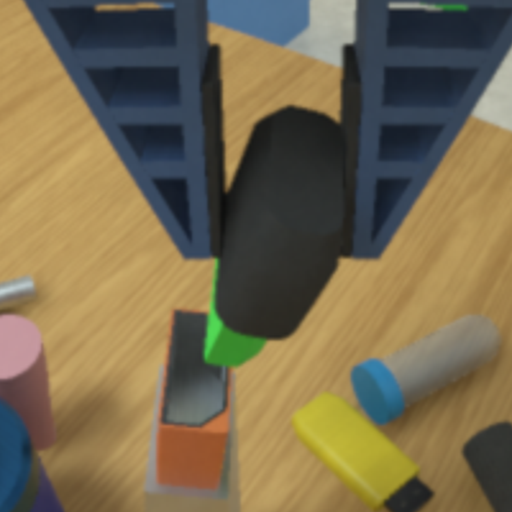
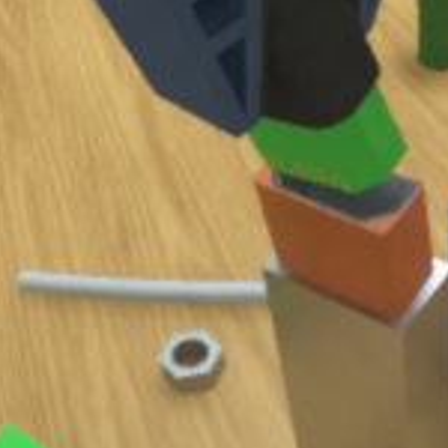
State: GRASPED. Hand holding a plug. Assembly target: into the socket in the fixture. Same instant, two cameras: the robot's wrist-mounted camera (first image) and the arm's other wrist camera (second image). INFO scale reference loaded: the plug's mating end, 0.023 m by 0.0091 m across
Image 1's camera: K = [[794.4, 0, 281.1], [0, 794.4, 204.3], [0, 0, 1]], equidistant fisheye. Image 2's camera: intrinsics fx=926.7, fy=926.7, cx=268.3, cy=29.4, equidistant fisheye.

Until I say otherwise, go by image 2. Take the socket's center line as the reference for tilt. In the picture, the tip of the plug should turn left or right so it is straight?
left
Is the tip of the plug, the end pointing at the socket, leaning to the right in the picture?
Yes
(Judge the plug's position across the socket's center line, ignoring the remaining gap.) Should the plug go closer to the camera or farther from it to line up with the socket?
Farther
